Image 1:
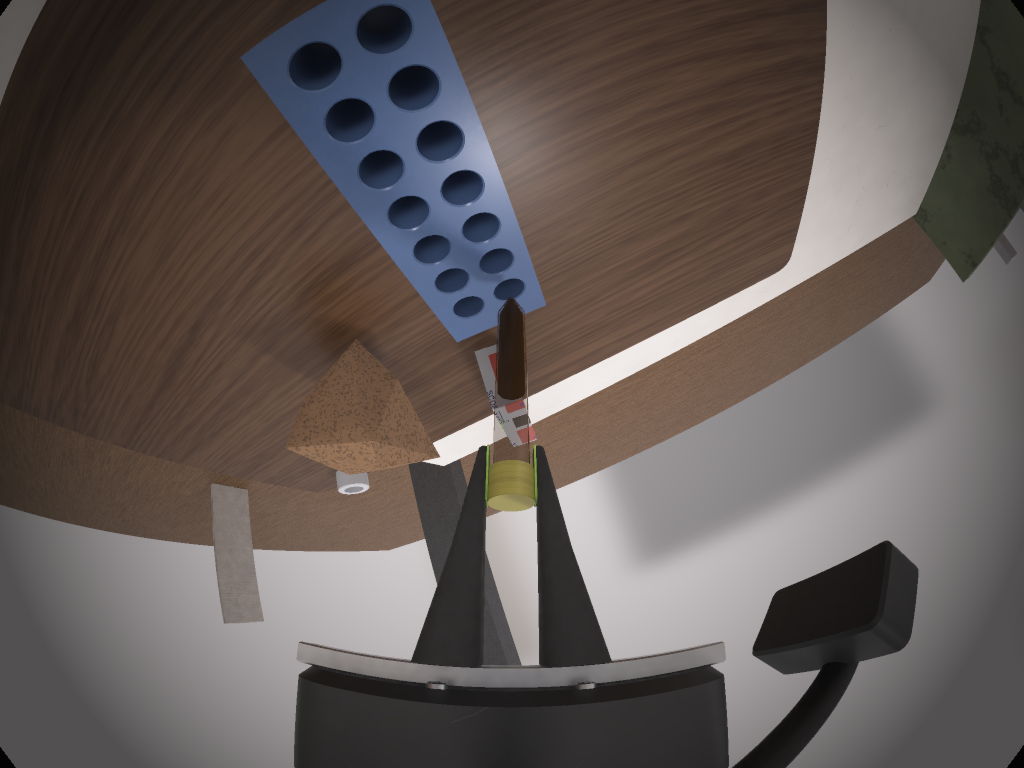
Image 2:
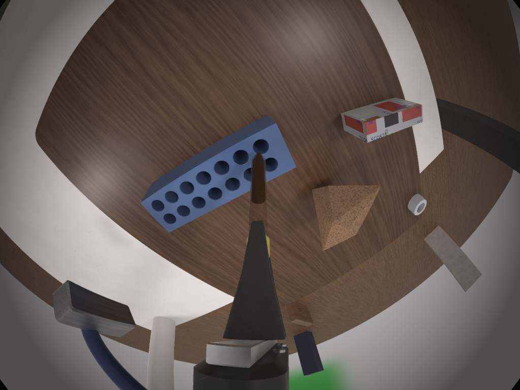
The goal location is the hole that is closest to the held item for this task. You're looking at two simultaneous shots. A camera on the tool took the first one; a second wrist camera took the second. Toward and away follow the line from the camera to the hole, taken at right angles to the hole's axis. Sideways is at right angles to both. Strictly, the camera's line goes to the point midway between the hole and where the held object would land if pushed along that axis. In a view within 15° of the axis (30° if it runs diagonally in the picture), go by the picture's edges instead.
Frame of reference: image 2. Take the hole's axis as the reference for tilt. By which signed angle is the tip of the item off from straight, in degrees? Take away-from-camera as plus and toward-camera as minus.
-14°
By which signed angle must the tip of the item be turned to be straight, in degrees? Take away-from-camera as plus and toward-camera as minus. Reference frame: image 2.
+14°
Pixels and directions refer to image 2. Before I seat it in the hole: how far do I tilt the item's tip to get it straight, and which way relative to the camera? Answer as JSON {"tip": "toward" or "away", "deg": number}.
{"tip": "away", "deg": 14}
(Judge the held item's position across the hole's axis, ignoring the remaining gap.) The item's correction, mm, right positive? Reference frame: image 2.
4.1 mm
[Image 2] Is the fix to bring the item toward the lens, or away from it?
Toward the lens, 1.0 mm.
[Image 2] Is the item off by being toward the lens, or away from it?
Away from the lens, 1.0 mm.
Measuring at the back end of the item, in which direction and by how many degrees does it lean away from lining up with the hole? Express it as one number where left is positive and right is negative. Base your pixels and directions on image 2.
+14°
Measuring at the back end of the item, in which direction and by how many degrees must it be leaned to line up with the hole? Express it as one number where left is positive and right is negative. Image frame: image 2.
-14°
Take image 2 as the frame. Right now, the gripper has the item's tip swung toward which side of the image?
Right
